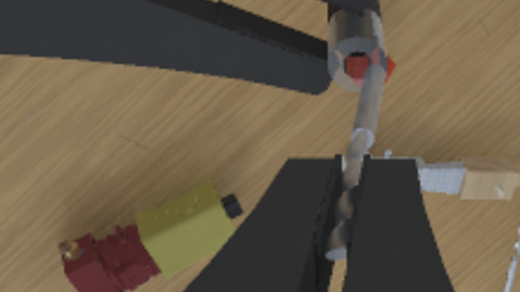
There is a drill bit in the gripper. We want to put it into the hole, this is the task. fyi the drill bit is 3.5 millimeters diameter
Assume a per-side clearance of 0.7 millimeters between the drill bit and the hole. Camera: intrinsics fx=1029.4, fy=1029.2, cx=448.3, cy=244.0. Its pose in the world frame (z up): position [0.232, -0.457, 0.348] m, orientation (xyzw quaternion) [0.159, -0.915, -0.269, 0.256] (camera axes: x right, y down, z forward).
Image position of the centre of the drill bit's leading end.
(375, 73)

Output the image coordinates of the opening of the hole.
(357, 65)

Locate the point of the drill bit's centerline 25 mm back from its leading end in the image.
(362, 135)

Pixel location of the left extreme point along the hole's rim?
(343, 66)

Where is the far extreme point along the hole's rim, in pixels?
(359, 79)

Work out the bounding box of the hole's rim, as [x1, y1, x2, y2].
[342, 51, 372, 79]

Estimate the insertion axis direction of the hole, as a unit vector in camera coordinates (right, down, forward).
[-0.10, -0.54, 0.84]

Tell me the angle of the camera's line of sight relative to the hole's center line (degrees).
22.8

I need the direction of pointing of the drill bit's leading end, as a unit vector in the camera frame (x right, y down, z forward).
[0.01, -0.51, 0.86]

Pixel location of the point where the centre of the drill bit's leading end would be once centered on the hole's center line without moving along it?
(357, 66)

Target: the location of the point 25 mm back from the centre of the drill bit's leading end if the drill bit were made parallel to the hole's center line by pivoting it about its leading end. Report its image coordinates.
(383, 140)

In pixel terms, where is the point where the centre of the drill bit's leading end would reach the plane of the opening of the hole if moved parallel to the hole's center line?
(375, 72)

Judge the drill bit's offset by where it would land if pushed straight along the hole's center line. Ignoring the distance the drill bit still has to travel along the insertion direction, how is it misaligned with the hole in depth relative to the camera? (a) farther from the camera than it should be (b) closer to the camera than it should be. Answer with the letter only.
a

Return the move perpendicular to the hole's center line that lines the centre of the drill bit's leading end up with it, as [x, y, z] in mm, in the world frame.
[3.1, 0.1, -1.0]

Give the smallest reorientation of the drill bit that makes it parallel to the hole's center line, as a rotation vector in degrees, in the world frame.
[1, -7, 0]

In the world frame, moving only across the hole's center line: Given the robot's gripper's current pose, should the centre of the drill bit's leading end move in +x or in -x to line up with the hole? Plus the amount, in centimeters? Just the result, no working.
0.31 cm +x

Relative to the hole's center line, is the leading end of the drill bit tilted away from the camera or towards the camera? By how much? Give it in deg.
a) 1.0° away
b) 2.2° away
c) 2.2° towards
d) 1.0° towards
b

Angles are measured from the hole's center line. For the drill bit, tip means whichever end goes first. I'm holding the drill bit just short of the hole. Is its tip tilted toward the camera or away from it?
Away from the camera.
